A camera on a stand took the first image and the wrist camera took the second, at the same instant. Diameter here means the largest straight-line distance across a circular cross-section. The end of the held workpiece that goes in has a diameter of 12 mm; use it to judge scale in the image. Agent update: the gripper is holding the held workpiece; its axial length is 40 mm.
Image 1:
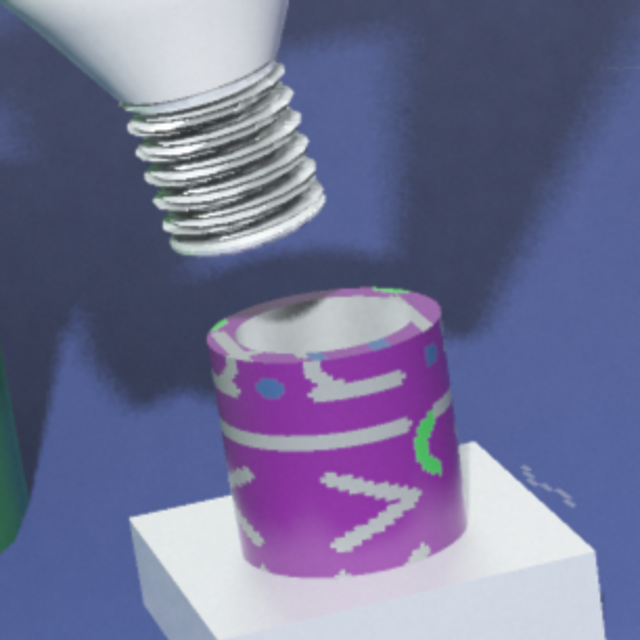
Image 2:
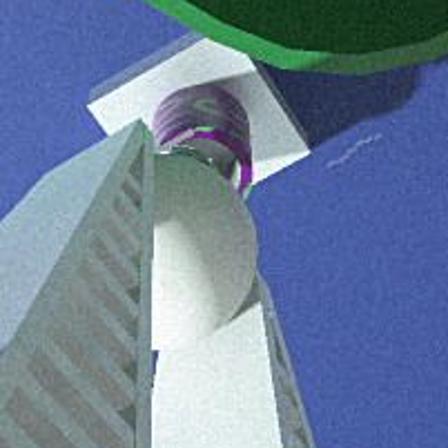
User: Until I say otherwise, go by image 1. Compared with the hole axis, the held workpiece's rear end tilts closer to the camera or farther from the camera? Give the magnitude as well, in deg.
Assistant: 2 degrees closer
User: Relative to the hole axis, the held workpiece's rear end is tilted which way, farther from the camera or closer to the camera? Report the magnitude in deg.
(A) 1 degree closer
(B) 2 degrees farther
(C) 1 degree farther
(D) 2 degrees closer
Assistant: D
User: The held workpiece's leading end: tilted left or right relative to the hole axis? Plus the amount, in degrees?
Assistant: 10 degrees right
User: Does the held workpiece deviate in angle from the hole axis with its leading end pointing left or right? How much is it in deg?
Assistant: 10 degrees right
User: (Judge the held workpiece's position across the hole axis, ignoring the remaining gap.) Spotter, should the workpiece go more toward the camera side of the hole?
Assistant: No
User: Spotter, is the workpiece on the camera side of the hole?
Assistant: Yes
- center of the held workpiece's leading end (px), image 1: (249, 226)
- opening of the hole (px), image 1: (324, 324)
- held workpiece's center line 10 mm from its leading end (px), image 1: (205, 97)
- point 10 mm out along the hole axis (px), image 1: (305, 193)
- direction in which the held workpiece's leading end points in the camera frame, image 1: [0.24, 0.87, 0.43]
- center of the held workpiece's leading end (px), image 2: (182, 180)
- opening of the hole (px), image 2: (200, 174)
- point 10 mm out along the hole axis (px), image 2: (200, 205)
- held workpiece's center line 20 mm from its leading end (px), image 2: (167, 230)
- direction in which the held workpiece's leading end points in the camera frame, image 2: [0.05, -0.29, 0.96]
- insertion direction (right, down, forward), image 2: [-0.04, -0.43, 0.90]
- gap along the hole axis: 8.5 mm
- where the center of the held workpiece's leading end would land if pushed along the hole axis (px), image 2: (183, 155)
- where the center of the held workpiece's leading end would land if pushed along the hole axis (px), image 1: (267, 337)
